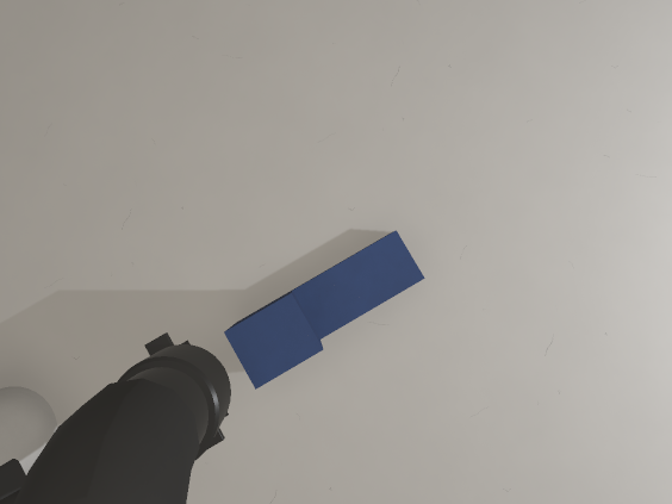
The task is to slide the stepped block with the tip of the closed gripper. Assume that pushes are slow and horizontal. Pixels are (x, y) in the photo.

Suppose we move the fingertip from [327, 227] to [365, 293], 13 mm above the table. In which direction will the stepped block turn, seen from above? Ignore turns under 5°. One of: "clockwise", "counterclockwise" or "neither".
clockwise
